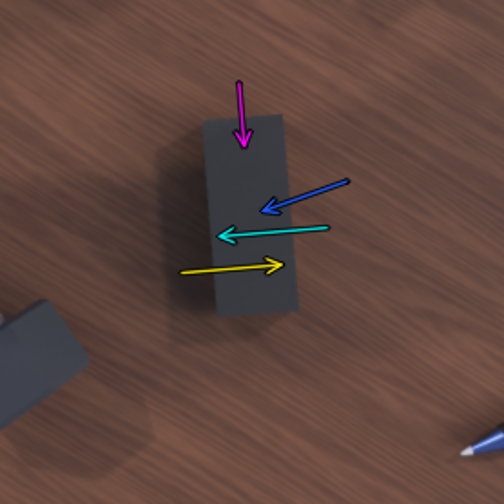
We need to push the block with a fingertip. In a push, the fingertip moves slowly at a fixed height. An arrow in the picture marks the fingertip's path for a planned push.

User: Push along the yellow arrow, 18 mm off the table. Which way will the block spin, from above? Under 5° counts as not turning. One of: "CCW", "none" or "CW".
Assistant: CCW

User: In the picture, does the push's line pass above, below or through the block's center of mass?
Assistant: Below it

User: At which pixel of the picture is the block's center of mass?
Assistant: [249, 215]

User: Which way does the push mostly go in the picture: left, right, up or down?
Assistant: right

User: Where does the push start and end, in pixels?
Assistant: From [181, 272] to [281, 264]
